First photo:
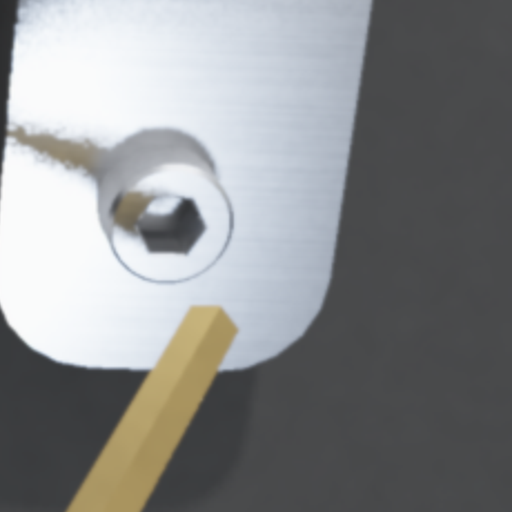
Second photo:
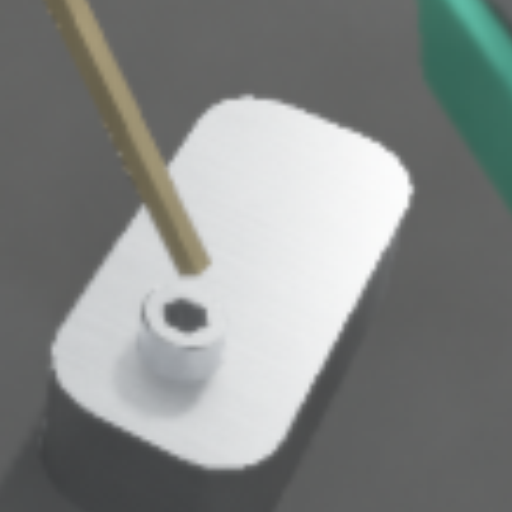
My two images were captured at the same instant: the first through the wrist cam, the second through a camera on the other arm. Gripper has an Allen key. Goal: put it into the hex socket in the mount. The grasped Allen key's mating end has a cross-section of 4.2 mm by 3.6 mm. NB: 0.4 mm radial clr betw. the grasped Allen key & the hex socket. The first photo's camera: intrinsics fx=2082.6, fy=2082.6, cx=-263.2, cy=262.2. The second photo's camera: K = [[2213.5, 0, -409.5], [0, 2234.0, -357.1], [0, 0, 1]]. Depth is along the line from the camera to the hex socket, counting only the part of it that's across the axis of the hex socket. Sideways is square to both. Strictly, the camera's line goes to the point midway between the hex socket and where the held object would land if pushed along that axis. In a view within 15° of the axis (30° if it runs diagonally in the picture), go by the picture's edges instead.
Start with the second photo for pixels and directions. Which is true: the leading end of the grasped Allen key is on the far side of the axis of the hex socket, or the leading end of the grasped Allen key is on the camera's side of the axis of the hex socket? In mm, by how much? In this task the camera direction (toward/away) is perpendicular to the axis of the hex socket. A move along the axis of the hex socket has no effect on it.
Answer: camera's side, 3 mm
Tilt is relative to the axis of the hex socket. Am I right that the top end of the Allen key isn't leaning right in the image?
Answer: Yes
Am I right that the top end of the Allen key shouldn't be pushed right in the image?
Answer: No
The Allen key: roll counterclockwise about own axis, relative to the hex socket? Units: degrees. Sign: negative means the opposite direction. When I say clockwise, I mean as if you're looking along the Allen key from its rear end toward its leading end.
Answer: +13
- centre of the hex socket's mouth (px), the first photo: [171, 226]
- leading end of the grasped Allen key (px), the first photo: [209, 327]
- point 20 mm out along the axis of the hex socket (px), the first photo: [229, 333]
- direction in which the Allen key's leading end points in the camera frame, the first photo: [0.44, -0.43, 0.79]
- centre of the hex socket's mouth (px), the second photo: [184, 314]
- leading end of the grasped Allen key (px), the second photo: [193, 266]
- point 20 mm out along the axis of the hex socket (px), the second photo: [207, 180]
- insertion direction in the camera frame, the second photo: [0.02, 0.85, 0.53]
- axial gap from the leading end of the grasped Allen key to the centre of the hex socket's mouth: 11 mm
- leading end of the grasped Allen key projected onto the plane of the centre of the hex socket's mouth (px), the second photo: [181, 338]
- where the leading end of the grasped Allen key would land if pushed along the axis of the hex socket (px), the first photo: [179, 269]
